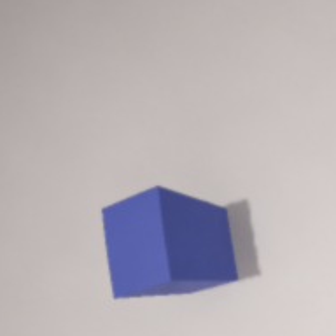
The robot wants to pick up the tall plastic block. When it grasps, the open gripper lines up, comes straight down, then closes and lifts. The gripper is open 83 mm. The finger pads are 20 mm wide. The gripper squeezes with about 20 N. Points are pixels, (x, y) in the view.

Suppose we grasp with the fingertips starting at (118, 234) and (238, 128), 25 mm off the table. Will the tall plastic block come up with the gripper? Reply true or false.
false
